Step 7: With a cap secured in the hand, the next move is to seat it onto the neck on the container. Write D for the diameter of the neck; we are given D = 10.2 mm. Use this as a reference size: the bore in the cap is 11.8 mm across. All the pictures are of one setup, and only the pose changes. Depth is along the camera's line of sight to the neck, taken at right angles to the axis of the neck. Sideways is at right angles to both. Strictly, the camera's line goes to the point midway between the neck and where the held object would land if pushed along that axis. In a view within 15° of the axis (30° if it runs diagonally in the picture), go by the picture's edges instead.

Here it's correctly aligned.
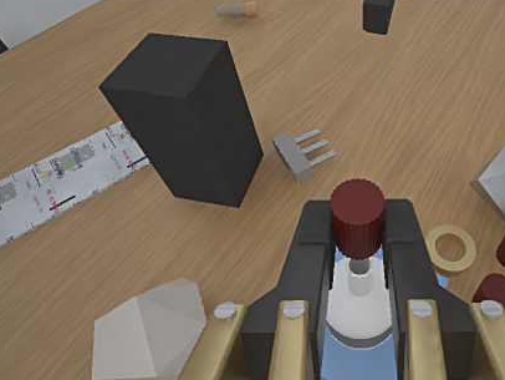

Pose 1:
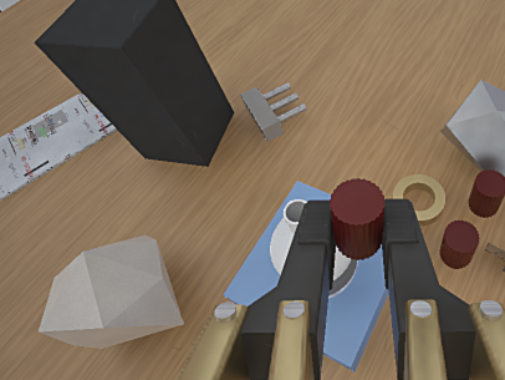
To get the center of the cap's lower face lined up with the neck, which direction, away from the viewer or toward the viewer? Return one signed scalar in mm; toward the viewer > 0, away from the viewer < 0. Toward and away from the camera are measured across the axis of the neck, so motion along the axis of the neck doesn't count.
-18.7
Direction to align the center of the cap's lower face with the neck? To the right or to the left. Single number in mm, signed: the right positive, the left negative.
-17.1
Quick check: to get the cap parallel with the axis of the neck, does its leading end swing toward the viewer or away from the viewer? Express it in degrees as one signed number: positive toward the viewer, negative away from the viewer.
-3

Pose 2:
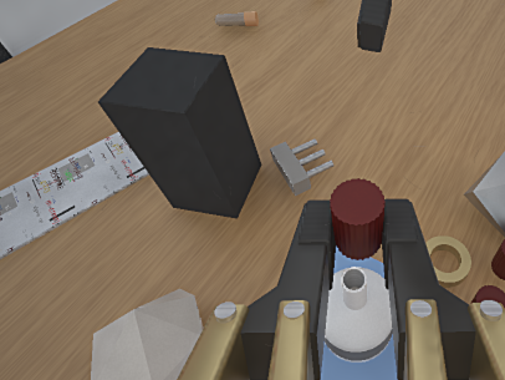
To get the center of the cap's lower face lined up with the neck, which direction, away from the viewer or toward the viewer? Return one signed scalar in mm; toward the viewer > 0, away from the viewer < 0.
3.2
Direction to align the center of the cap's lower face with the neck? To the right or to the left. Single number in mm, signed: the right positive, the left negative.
-2.5
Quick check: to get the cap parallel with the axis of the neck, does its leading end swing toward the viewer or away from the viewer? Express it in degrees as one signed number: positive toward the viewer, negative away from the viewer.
0

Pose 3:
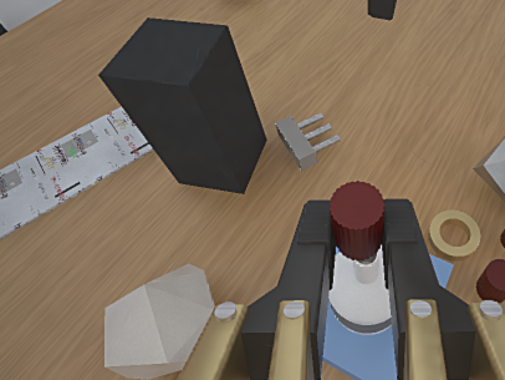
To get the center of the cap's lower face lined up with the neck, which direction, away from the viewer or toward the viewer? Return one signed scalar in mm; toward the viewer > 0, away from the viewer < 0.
-2.1
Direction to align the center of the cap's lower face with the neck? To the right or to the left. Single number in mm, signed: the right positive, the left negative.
2.3
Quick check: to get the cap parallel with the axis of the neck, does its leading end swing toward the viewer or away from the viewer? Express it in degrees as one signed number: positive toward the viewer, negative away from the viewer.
0

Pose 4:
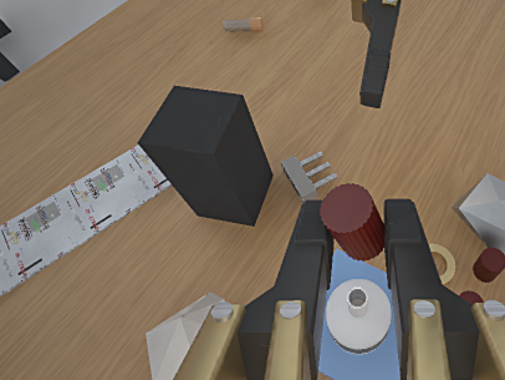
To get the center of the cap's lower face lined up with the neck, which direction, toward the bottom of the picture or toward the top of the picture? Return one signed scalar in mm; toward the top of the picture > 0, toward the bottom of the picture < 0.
-1.7
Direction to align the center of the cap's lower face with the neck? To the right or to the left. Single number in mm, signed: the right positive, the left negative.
-3.6
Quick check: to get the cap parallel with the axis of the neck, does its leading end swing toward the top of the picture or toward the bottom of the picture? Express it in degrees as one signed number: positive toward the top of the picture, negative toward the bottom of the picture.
1

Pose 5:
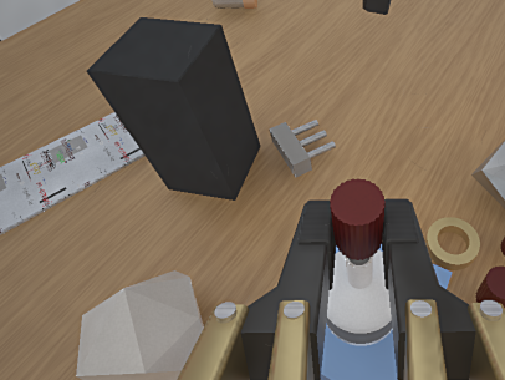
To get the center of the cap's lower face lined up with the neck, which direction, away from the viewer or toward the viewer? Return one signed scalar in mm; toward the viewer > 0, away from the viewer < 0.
0.4
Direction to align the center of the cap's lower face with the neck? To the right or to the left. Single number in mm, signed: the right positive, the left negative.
0.0
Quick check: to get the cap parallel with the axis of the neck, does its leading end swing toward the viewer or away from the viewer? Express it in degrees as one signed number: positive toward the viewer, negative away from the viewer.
0

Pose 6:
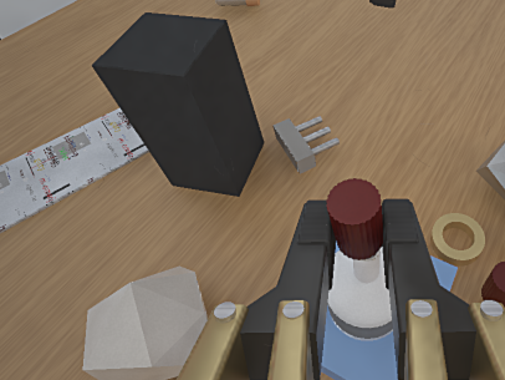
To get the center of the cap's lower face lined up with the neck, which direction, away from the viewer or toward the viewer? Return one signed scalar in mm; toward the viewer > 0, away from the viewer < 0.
-1.2
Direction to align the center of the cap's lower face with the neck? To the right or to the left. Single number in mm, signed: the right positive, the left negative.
2.2
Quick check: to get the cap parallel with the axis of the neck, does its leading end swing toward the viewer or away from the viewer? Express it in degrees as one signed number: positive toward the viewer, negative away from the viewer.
0

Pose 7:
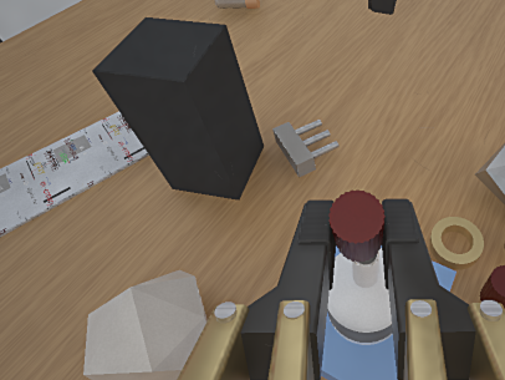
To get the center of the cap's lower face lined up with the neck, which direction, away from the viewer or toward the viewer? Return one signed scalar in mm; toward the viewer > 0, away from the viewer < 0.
0.3
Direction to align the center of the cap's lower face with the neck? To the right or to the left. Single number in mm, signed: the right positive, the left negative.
2.1
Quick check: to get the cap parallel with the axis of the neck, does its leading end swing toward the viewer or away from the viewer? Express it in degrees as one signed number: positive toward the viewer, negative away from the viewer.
11
